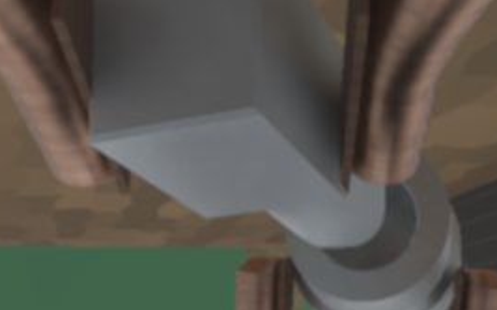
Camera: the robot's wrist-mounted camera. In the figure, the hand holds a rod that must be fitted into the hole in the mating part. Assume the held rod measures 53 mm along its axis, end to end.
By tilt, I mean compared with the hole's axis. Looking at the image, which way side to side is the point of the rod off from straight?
Right

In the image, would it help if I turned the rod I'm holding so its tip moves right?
No

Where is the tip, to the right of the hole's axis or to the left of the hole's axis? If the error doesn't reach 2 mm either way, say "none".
none

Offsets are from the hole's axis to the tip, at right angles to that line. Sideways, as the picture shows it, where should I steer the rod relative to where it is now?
Further right
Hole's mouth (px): [365, 219]
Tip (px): [352, 213]
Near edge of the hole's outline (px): [380, 265]
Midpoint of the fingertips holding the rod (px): [235, 155]
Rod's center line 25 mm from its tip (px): [287, 149]
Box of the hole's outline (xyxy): [317, 171, 415, 268]
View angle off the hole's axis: 19 deg
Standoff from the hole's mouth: 2.5 mm
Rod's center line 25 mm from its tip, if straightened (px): [327, 138]
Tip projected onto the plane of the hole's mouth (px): [354, 219]
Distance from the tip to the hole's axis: 1.6 mm
